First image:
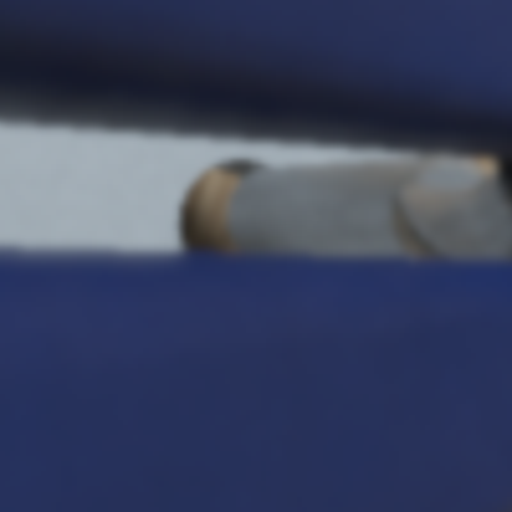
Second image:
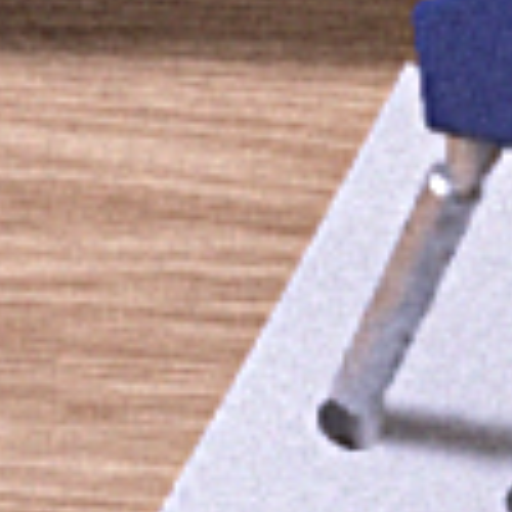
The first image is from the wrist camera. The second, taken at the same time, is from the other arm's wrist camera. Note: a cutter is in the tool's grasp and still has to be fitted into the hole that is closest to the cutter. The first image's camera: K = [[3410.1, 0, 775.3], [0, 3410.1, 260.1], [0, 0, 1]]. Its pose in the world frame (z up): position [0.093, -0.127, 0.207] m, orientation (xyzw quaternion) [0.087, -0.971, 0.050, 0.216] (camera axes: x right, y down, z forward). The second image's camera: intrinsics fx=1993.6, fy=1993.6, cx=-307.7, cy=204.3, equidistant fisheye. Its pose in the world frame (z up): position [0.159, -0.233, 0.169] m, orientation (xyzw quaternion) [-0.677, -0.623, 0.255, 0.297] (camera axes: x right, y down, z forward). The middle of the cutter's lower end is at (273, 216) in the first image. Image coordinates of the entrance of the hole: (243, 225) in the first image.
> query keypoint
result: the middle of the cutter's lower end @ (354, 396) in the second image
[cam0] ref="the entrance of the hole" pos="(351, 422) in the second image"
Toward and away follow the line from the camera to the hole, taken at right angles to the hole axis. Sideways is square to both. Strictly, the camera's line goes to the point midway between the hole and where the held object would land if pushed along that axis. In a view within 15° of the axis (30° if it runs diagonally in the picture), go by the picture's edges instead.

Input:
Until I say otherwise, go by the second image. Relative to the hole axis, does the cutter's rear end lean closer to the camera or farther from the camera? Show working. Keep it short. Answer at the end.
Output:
Leading end at (354, 396)
30 mm back along its center line: (456, 182)
If it were straight, that would be at (436, 181)
The difference has a component of 7.4 px farther from the camera
At about 6.82 px/mm, that's 7.4 / 6.82 = 1.1 mm
Its rear end leans asin(1.1 / 30) = 2° that way, so its leading end points closer to the camera
Final answer: Farther
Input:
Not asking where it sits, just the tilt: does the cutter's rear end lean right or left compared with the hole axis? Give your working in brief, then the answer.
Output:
Leading end at (354, 396)
30 mm back along its center line: (456, 182)
If it were straight, that would be at (436, 181)
The difference has a component of 18.4 px right
At about 10.69 px/mm, that's 18.4 / 10.69 = 1.7 mm
Its rear end leans asin(1.7 / 30) = 3° that way, so its leading end points left
Final answer: Right
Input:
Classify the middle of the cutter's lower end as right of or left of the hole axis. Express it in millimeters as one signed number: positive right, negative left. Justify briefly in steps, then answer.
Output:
Leading end at (354, 396), hole at (351, 422)
Gap along the axis ≈ 3.4 mm
Pushed straight in, it lands at (345, 417)
Its miss has a component of 7.3 px left
Scale that way ≈ 9.53 px/mm
Offset = 7.3 / 9.53 = 0.8 mm
Final answer: -0.8
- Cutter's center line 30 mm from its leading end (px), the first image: (446, 212)
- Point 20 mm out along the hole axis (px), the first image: (353, 199)
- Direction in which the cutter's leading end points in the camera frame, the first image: [-0.41, -0.01, 0.91]
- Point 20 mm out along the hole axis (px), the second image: (405, 288)
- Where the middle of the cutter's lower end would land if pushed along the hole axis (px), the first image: (256, 220)
